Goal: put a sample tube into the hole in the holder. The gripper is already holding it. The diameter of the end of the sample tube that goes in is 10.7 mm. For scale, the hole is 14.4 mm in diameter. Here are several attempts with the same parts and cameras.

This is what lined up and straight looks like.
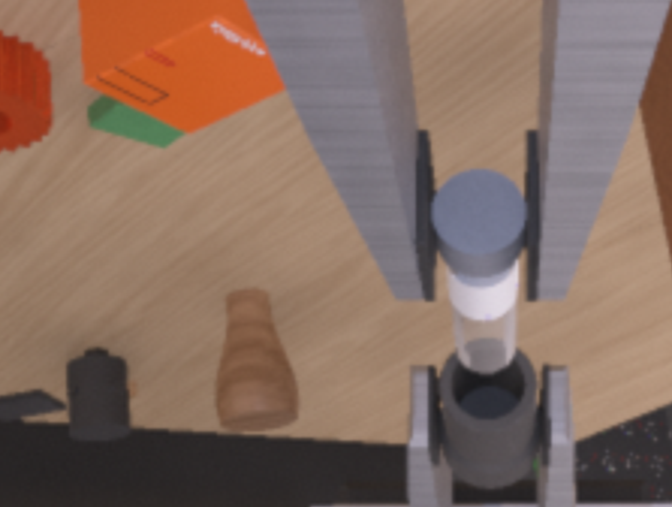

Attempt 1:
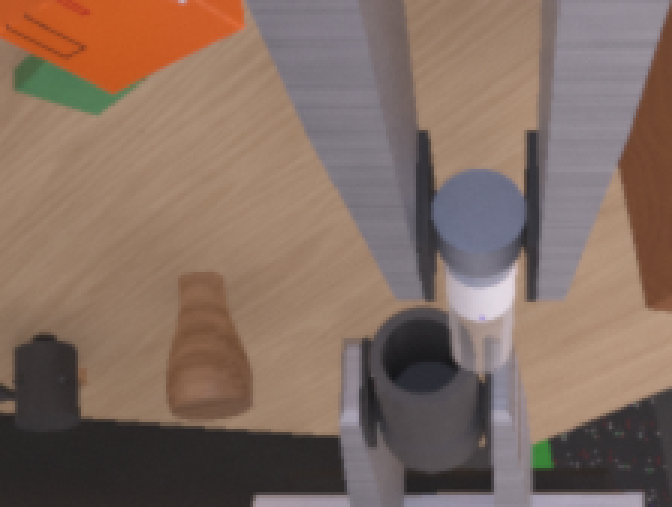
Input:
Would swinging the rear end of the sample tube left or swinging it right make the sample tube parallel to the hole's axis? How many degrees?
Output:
1 deg left
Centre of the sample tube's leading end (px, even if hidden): (481, 346)
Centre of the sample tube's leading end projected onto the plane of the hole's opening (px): (481, 350)

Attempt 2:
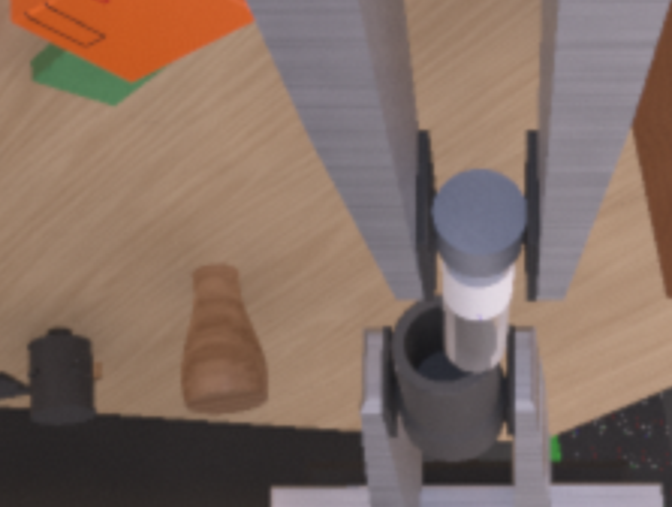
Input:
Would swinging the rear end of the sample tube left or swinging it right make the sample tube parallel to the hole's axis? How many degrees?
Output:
2 deg left
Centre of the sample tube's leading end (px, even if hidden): (475, 345)
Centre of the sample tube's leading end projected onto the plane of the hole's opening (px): (475, 345)

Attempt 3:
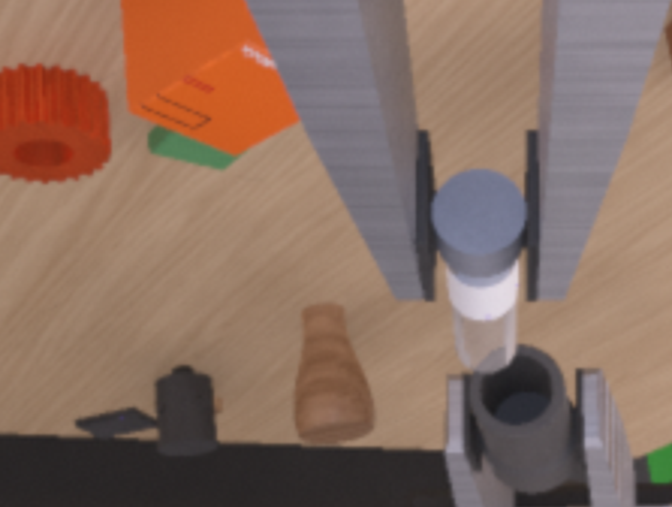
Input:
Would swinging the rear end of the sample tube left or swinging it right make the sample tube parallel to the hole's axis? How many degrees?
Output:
5 deg left
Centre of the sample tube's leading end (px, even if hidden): (485, 345)
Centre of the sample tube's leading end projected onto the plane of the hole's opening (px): (500, 389)

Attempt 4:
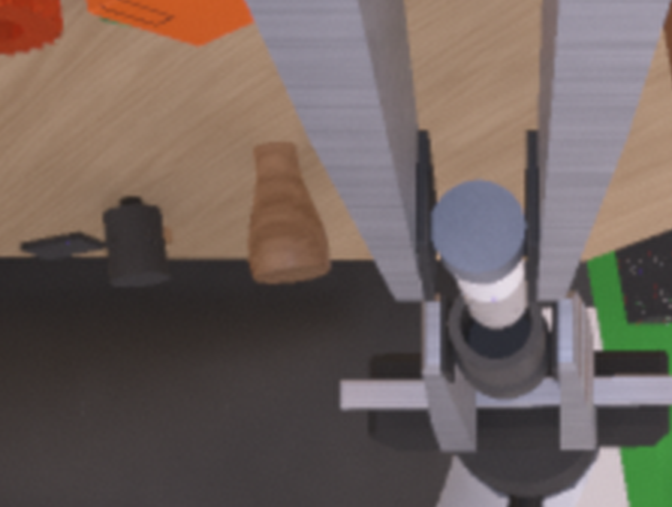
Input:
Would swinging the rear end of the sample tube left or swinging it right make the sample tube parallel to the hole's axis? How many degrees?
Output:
0 deg
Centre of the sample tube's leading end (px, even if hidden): (497, 298)
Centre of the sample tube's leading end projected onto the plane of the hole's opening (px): (503, 323)

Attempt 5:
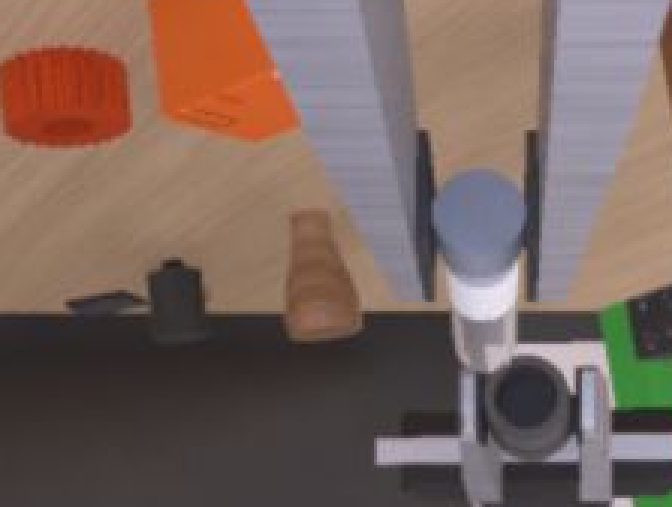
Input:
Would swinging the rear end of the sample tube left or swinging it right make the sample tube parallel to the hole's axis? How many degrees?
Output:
3 deg left
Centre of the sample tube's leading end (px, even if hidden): (485, 345)
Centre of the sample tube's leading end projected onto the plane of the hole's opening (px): (503, 392)

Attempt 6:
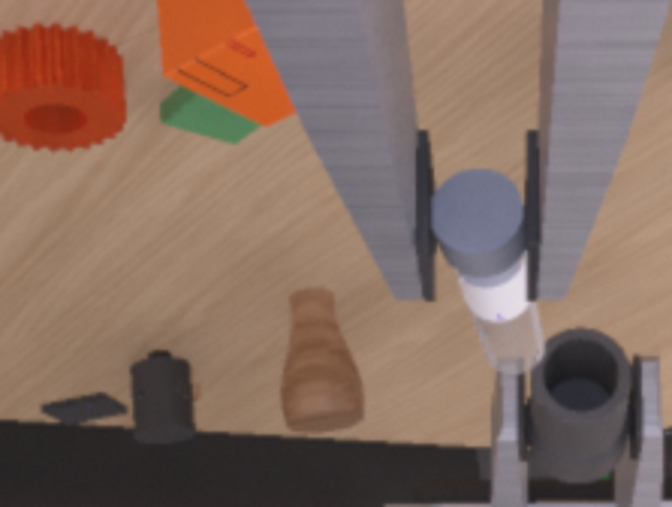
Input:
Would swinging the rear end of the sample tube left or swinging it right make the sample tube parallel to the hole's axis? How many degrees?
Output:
4 deg right
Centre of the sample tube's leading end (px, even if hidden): (514, 348)
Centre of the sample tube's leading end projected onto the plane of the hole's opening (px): (517, 376)

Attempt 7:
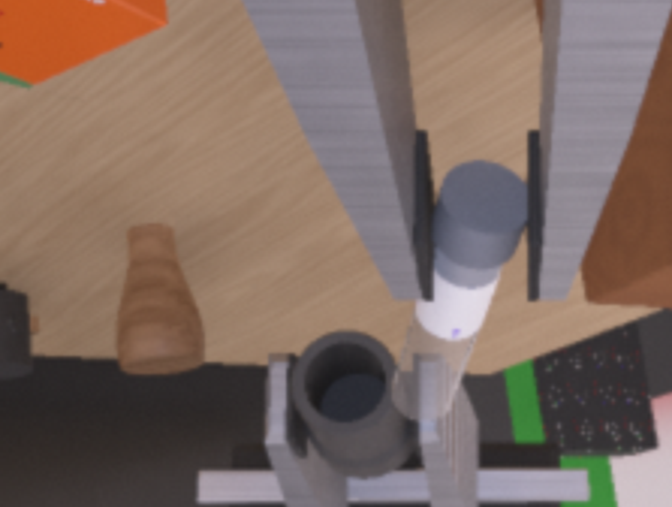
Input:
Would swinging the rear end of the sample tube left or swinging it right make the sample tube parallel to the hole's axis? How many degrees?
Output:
11 deg left
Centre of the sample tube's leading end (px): (421, 397)
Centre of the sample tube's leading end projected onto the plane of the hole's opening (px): (422, 402)
